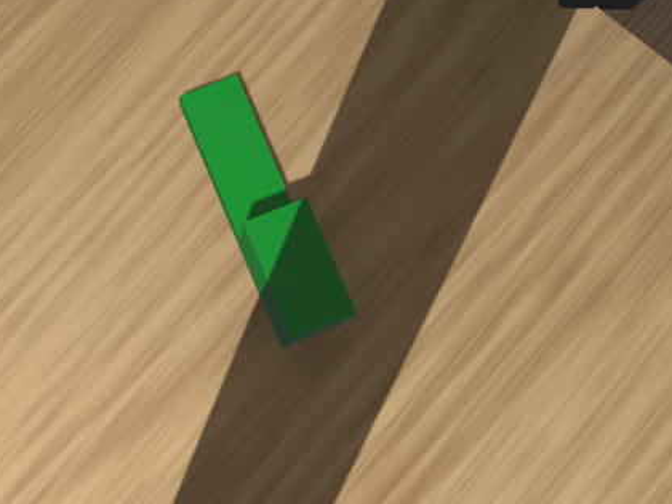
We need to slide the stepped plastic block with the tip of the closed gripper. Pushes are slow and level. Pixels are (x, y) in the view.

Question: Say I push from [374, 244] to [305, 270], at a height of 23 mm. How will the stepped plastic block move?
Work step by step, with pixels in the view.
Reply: In the view, it goes mostly left.
The center of mass is at [277, 243]. Projected to the push's height, it's at [280, 238].
The push's line passes below the center of mass.
Pushing left, below the center of mass, turns it clockwise.
Answer: It slides, and turns clockwise by about 15° (seen from above).
